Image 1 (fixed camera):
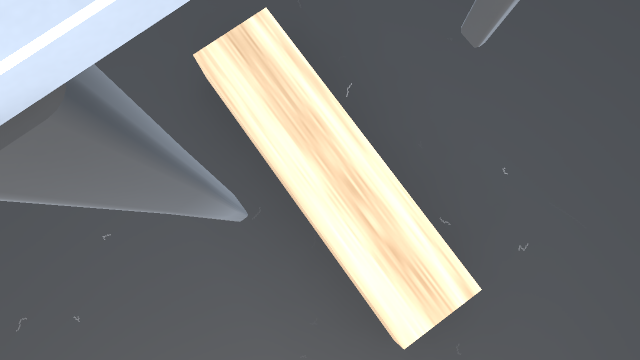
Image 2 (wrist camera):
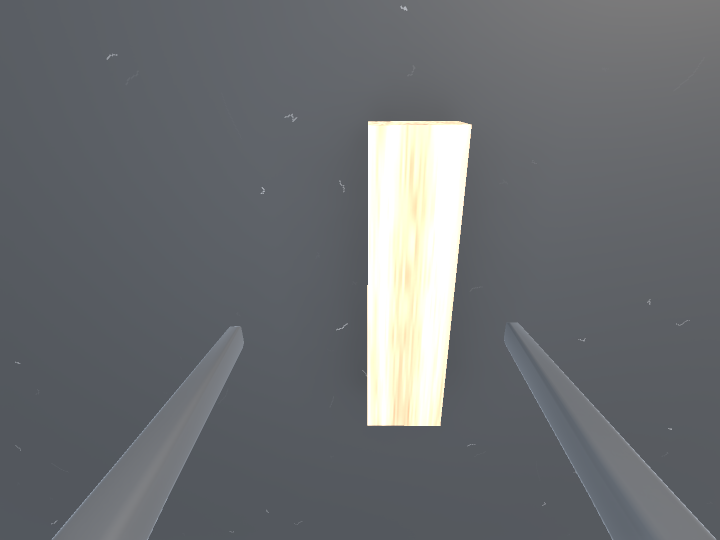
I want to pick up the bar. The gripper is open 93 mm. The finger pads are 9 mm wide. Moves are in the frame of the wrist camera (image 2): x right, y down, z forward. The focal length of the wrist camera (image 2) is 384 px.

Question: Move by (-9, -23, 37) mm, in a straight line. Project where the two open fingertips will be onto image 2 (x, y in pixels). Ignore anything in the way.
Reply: (248, 270) and (453, 266)

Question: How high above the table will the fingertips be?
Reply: -8 mm

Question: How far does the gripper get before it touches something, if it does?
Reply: About 37 mm
